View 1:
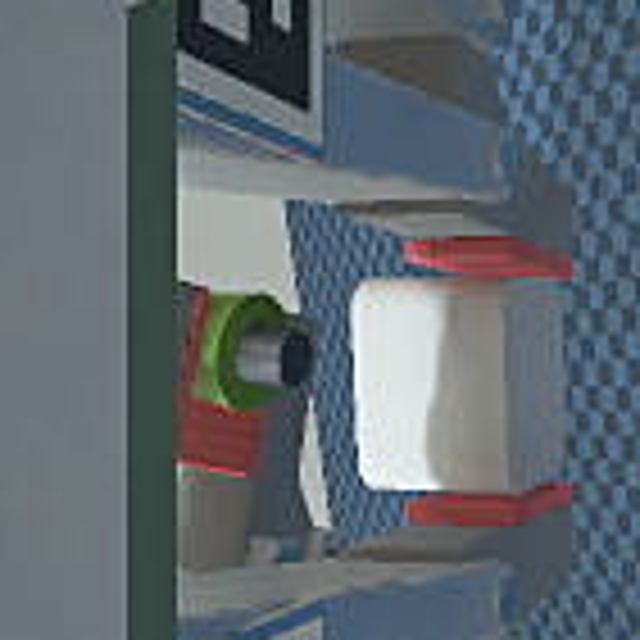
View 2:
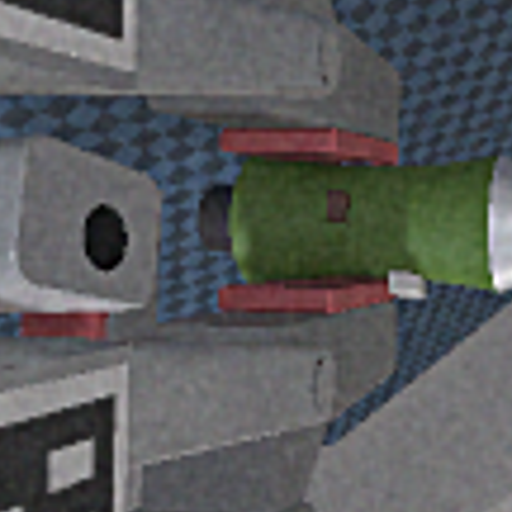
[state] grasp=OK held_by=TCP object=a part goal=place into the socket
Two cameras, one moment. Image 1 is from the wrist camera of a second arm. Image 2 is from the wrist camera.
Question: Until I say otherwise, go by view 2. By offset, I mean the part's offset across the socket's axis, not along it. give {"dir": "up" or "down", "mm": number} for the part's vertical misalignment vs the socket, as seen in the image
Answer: {"dir": "up", "mm": 1.5}
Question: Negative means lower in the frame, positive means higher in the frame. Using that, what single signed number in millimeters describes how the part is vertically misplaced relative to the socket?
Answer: +1.5 mm
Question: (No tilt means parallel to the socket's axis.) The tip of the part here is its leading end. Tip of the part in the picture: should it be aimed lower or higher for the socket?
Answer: lower
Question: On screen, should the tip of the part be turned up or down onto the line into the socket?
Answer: down
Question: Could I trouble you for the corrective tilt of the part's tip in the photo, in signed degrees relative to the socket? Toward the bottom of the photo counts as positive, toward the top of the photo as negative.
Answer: +4°
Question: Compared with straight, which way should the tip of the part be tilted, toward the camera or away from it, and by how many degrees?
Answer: Away from the camera, 7°
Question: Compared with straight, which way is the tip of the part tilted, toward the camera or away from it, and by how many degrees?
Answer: Toward the camera, 7°
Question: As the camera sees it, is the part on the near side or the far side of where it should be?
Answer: the far side
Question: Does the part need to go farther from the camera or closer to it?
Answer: Closer to the camera, by 0.9 mm.
